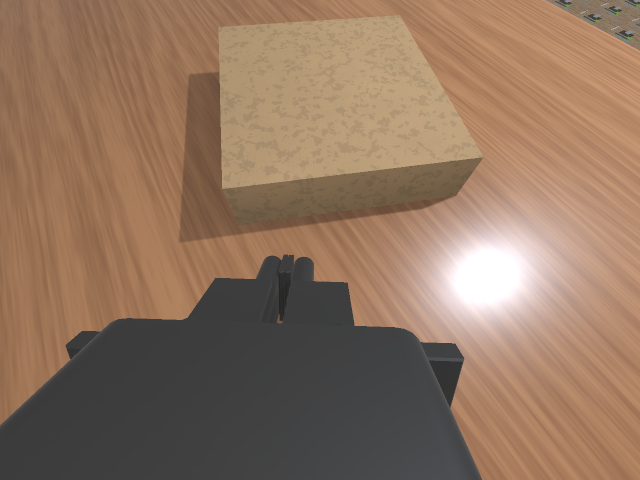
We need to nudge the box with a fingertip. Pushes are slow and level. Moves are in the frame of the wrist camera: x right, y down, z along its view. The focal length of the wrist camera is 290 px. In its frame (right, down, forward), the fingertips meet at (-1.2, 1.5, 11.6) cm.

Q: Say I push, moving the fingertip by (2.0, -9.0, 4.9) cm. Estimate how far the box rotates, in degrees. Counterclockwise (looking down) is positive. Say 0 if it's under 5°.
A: 0
